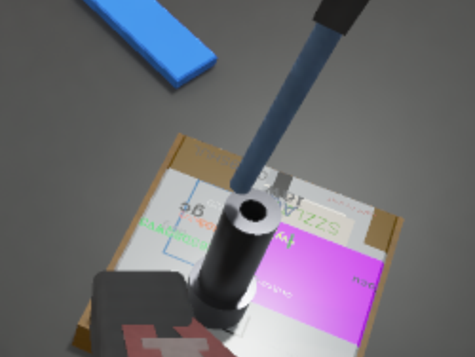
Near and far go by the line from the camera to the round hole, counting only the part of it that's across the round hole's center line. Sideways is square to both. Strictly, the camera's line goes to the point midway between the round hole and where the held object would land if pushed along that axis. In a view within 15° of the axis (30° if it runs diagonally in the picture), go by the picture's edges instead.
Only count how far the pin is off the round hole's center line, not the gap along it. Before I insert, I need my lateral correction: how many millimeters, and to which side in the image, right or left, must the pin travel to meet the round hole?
4.5 mm, right
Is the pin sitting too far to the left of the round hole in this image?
Yes
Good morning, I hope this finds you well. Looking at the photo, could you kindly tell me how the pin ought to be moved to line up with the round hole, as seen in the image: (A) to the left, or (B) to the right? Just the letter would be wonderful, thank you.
B
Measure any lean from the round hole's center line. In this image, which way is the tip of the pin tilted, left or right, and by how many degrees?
Left, 5.7 degrees
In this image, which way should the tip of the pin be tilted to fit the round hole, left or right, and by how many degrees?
Right, 5.7 degrees
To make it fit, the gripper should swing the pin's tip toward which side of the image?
Right
